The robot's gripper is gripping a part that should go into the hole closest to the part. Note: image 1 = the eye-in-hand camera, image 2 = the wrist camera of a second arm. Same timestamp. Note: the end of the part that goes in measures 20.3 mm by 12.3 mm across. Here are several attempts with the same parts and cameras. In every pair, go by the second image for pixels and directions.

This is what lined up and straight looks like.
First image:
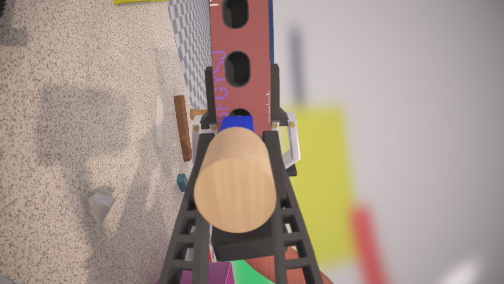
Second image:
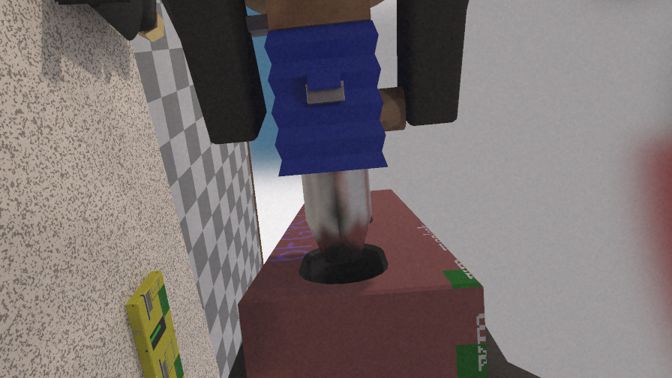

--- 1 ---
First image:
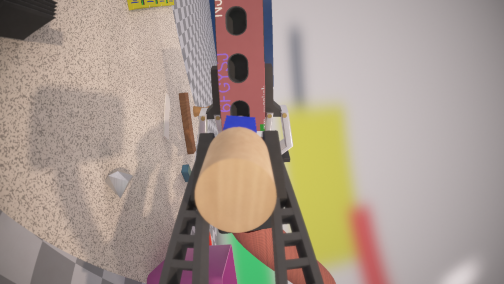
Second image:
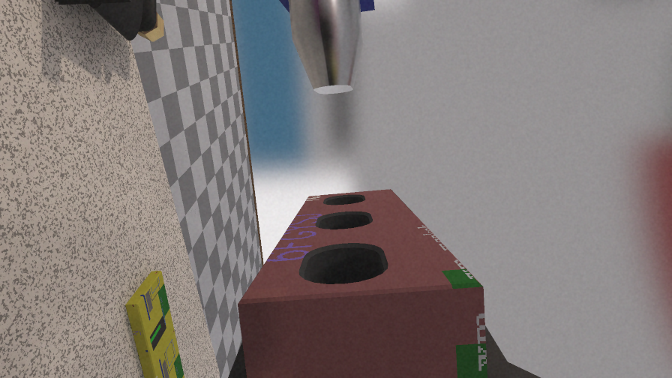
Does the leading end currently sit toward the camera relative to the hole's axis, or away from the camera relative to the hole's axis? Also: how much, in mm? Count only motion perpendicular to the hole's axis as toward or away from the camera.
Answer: away, 2.1 mm
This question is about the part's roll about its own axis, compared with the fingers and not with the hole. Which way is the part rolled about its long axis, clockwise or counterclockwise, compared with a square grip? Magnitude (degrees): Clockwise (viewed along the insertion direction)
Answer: clockwise, 6 deg
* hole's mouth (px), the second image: (343, 260)

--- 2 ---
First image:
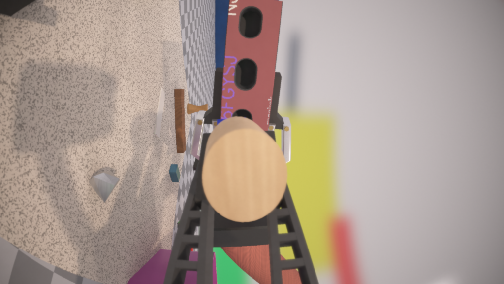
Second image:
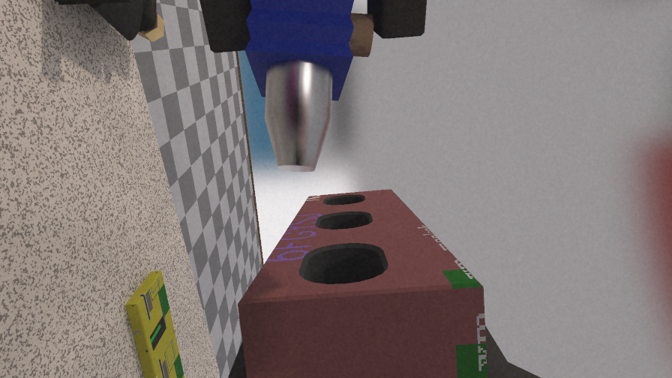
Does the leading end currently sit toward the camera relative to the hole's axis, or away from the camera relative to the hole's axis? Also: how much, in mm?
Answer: away, 0.6 mm
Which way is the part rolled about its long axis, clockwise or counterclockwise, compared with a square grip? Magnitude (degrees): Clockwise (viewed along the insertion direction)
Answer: counterclockwise, 1 deg
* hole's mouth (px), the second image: (343, 260)
